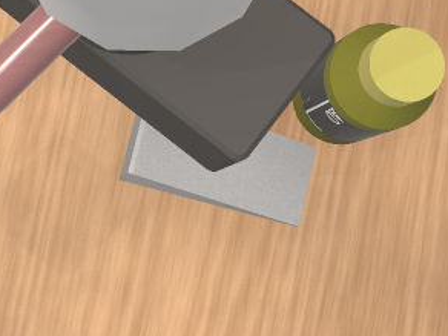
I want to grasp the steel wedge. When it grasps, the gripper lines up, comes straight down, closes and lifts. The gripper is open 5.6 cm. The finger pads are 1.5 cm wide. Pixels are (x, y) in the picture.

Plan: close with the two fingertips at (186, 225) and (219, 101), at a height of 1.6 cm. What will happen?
It's held firmly, and lifts cleanly.
